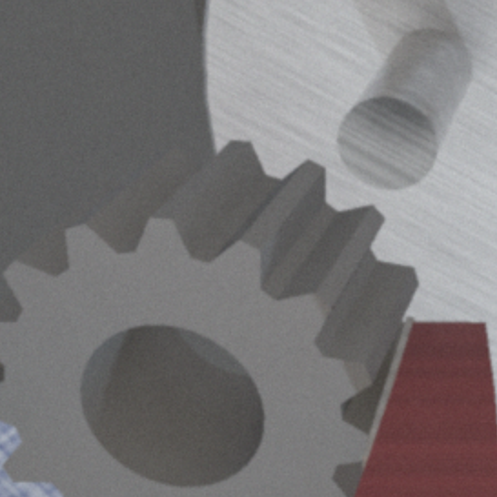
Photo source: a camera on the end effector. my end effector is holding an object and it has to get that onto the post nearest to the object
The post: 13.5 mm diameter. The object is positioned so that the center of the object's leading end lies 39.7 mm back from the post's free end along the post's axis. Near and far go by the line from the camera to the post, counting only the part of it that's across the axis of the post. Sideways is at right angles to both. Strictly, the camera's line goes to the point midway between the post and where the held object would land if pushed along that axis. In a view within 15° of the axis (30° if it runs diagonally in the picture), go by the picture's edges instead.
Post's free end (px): (387, 144)
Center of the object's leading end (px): (246, 306)
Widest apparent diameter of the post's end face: 102 px
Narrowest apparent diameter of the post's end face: 91 px
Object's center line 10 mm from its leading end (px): (201, 368)
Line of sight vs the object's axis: 39 degrees
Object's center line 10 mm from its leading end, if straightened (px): (206, 368)
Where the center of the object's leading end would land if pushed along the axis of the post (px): (353, 143)
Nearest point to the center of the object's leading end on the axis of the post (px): (293, 307)
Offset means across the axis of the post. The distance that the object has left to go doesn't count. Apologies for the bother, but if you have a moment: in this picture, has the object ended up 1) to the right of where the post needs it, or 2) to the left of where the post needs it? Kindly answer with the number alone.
2
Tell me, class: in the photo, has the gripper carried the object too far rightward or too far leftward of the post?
It has carried it too far leftward.
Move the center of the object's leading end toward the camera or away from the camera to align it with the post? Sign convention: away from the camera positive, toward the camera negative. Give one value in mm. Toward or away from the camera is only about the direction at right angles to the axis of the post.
-2.4
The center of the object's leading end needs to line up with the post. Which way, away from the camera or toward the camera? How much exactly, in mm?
2.4 mm toward
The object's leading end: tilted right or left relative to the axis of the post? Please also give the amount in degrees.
2 degrees right
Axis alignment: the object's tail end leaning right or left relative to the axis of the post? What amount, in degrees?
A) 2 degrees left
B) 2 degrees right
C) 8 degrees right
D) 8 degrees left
A
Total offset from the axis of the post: 4.6 mm
